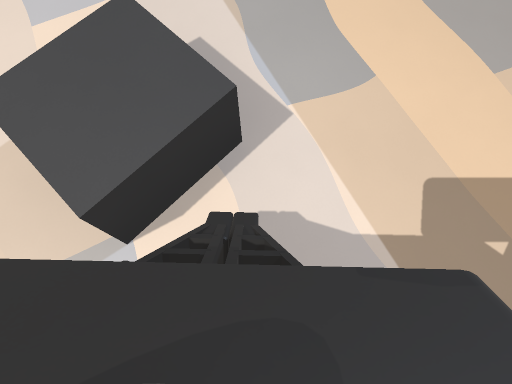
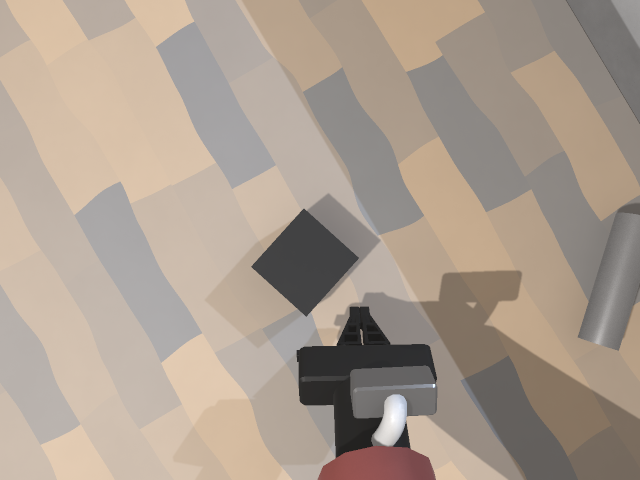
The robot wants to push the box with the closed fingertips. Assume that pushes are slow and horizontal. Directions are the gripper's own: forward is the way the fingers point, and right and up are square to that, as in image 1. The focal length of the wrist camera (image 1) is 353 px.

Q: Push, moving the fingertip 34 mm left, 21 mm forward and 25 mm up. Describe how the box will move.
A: It slides along with almost no turn.
